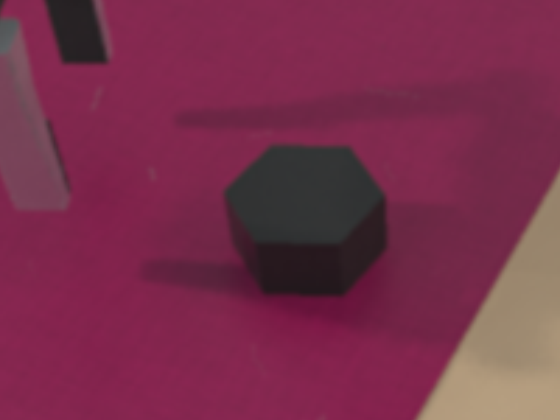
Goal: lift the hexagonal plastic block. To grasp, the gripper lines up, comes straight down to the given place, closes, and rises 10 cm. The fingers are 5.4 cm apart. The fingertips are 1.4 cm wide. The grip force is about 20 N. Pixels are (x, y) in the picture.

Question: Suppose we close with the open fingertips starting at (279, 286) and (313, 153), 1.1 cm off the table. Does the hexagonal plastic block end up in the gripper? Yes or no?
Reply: Yes
